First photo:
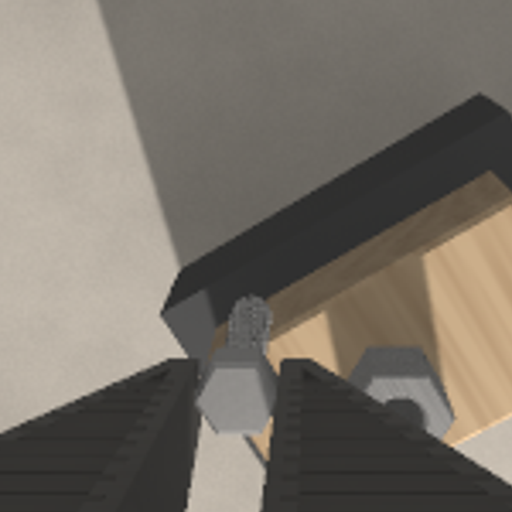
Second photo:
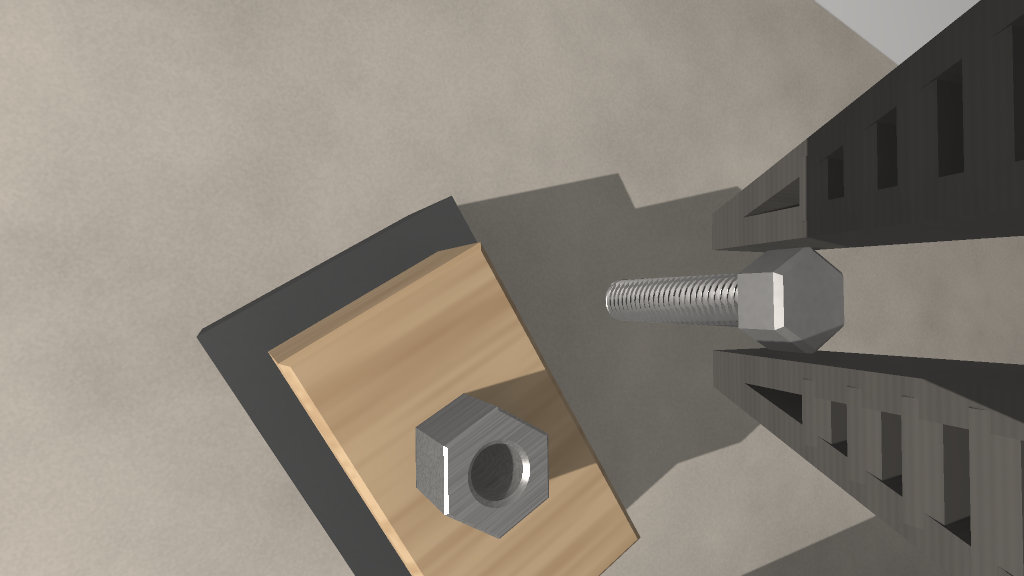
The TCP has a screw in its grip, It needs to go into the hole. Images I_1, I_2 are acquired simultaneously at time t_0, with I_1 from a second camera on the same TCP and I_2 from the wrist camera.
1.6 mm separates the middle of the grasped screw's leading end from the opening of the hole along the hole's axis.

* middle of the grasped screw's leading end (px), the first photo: (251, 314)
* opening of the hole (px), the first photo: (400, 421)
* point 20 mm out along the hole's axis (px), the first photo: (413, 483)
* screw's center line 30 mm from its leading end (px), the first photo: (237, 395)
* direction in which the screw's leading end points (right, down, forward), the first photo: [0.00, -0.31, 0.95]
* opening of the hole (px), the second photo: (499, 473)
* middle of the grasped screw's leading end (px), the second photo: (621, 300)
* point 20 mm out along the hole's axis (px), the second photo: (578, 523)
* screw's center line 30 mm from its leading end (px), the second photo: (799, 300)
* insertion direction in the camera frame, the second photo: [-0.42, 0.02, 0.91]
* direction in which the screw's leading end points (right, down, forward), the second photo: [-0.42, 0.02, 0.91]
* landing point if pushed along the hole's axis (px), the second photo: (615, 300)
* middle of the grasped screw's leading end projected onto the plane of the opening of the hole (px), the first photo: (252, 310)
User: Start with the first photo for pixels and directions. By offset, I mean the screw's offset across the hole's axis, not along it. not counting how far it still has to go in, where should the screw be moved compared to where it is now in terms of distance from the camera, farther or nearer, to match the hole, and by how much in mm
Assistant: farther, 19.4 mm
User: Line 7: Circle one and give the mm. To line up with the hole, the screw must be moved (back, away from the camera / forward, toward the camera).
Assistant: Back, away from the camera, 19.4 mm
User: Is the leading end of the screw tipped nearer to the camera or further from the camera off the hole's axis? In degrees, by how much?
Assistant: 0 degrees
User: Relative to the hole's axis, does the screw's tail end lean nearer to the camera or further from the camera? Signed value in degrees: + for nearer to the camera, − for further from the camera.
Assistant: 0
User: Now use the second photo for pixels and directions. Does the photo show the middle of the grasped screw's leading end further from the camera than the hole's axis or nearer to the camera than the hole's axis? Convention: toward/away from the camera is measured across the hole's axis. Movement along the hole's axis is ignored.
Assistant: further
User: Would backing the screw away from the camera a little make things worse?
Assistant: Yes
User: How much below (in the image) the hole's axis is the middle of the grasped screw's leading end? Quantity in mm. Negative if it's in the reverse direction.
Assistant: -26.7
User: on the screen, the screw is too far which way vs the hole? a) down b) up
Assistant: b
